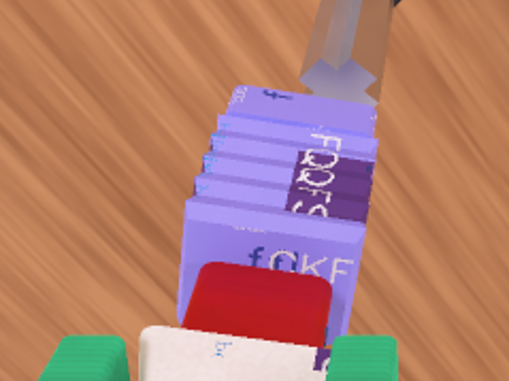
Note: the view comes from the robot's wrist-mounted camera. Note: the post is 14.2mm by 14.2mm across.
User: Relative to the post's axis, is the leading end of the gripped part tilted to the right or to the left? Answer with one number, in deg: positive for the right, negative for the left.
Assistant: 0
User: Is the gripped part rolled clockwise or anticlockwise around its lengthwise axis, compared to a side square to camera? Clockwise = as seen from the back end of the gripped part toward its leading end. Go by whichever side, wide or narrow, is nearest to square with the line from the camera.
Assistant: Anticlockwise
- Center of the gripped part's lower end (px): [299, 151]
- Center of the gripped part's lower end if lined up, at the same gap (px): [325, 153]
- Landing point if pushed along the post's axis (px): [314, 89]
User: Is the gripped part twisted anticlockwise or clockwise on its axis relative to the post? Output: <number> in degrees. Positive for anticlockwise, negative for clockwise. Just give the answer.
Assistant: 33
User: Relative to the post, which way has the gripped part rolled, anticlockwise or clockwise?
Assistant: Anticlockwise
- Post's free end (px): [338, 91]
